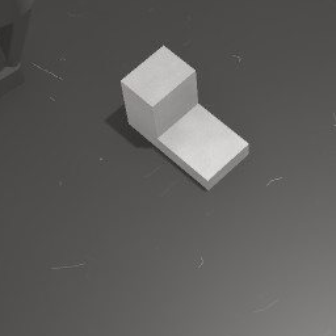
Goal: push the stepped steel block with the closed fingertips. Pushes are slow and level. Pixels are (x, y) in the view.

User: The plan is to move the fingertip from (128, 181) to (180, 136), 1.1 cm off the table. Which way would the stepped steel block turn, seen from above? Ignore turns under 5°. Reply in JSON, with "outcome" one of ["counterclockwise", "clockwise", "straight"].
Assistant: {"outcome": "counterclockwise"}
